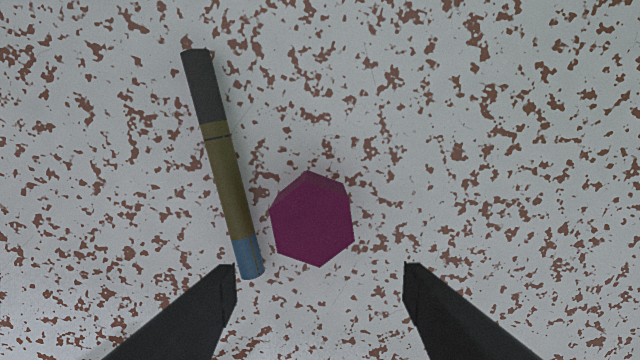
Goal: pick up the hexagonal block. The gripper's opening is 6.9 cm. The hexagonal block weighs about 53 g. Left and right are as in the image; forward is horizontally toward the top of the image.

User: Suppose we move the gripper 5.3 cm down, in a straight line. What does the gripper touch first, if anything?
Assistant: Nothing

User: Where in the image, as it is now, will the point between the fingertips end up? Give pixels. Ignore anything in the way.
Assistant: [319, 233]

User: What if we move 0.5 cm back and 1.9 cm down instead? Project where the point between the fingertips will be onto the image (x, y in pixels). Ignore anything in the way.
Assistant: [319, 270]

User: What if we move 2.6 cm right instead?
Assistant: [383, 281]

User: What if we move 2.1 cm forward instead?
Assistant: [319, 234]

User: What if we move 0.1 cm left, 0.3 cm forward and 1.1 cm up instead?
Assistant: [317, 289]
